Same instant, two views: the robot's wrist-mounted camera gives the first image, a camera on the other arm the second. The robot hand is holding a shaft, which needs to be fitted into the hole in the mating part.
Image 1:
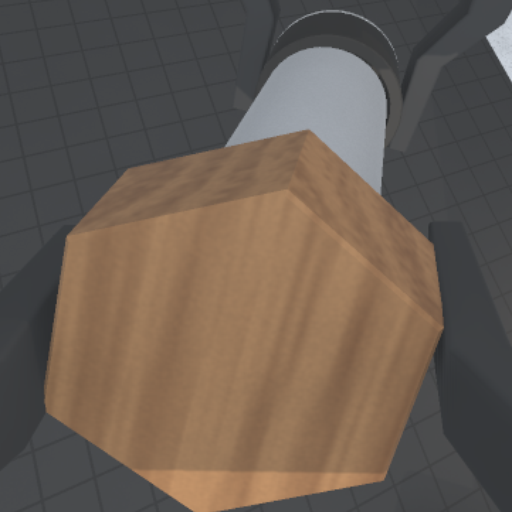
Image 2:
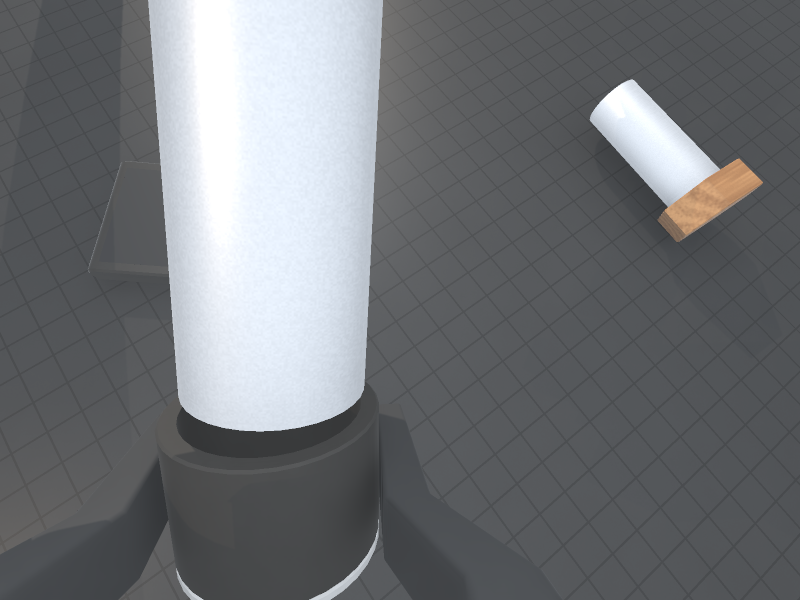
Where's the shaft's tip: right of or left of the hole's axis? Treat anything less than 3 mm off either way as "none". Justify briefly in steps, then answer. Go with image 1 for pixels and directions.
Tip at [325, 106], hole at [328, 106]
Gap along the axis ≈ 5.1 mm
Pushed straight in, it lands at [326, 98]
Its miss has a component of 3.6 px left
Scale that way ≈ 4.04 px/mm
Offset = 3.6 / 4.04 = 0.9 mm
Answer: none

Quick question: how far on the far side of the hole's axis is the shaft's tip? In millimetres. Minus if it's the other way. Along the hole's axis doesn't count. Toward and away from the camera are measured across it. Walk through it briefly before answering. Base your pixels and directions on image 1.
Image 1: tip at [325, 106], hole at [328, 106]
Image 2: tip at [276, 382], hole at [273, 404]
Let g be the gap along the axis, d the offset away from image 1's camera, and s the offset to the right in image 1
s ≈ -0.9 mm
In image 1 it looks 0.1 mm out along the axis: 0.37 g + 0.93 d + 0.01 s = 0.1
In image 2 it looks 3.6 mm out along the axis: 0.88 g + 0.47 d + 0.04 s = 3.6
Solving: g = 5.2 mm, d = -1.9 mm
Answer: -1.9

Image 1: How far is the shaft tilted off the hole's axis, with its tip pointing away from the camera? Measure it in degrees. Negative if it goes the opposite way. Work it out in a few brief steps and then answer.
If it were straight, the shaft would be seen about 22° from end-on
It's seen about 21° from end-on
Its tail end leans 22 - 21 = 1° towards the camera, so its tip points away from the camera
Answer: 1

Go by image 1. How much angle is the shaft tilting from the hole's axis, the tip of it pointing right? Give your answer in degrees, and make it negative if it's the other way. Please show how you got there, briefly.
Tip at [325, 106]
50 mm back along its center line: [291, 208]
If it were straight, that would be at [306, 212]
The difference has a component of 15.6 px left
At about 5.95 px/mm, that's 15.6 / 5.95 = 2.6 mm
Its tail end leans asin(2.6 / 50) = 3° that way, so its tip points right
Answer: 3
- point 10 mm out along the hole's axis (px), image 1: [326, 122]
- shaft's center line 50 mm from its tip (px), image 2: [272, 53]
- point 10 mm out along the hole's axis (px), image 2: [269, 351]
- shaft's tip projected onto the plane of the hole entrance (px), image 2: [278, 409]

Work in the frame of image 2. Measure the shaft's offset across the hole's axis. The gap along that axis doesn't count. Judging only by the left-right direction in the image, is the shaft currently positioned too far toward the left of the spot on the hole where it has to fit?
No

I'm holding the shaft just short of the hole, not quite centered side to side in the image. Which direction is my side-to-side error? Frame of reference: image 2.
Rightward.
